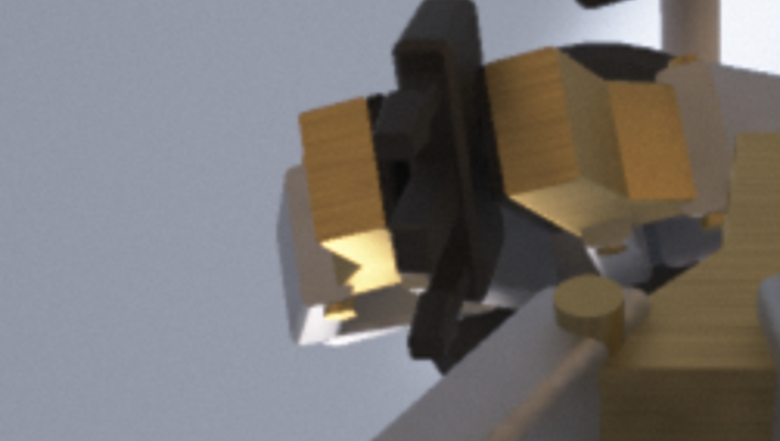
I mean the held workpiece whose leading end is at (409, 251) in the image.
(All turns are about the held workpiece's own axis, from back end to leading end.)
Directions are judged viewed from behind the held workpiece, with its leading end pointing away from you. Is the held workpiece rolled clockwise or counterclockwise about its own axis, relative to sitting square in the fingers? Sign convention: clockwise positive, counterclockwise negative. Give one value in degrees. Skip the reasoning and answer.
-13.7
